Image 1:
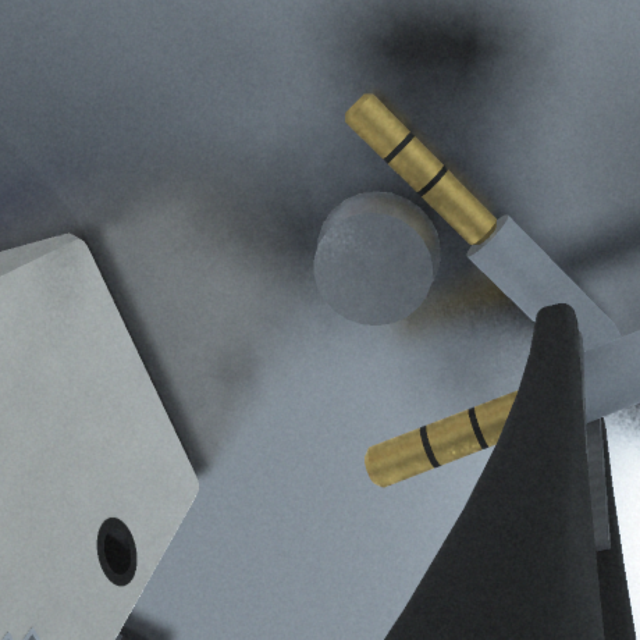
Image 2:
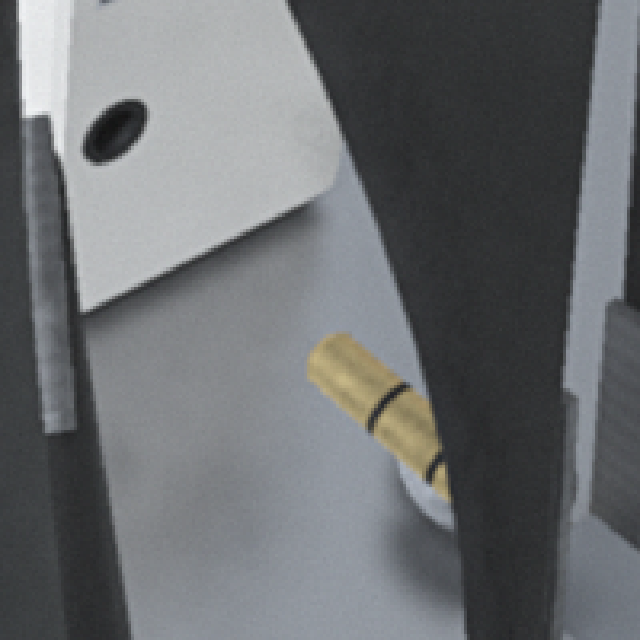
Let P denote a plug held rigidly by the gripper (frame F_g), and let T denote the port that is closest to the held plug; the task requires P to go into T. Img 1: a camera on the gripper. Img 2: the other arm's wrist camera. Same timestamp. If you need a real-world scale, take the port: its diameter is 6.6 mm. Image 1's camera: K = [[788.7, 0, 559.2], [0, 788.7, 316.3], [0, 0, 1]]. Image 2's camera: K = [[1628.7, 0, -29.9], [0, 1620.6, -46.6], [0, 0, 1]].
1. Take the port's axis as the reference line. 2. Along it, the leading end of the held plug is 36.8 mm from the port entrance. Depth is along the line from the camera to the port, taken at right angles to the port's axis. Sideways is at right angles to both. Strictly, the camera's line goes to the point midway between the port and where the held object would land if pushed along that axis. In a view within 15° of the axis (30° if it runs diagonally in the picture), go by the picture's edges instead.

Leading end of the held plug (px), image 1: (370, 469)
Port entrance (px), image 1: (117, 551)
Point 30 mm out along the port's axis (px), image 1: (323, 490)
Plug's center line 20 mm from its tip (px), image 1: (498, 420)
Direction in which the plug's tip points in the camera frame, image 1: [-0.93, 0.36, -0.02]
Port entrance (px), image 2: (115, 131)
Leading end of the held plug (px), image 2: (322, 350)
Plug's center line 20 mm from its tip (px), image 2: (474, 482)
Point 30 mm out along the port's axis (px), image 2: (281, 296)
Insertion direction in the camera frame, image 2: [-0.53, -0.51, 0.67]
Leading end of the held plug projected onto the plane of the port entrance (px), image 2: (114, 143)
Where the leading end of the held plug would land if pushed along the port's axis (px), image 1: (122, 543)

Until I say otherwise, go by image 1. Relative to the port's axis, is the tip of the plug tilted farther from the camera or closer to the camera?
Farther

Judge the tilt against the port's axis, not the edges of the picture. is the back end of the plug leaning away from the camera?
no

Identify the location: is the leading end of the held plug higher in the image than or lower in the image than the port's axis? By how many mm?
0.9 mm higher

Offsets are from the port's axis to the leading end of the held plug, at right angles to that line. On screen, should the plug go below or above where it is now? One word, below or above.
below

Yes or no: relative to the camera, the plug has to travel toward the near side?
Yes

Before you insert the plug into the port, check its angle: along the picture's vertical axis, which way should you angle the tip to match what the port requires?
Up

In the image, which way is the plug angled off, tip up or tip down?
Tip down
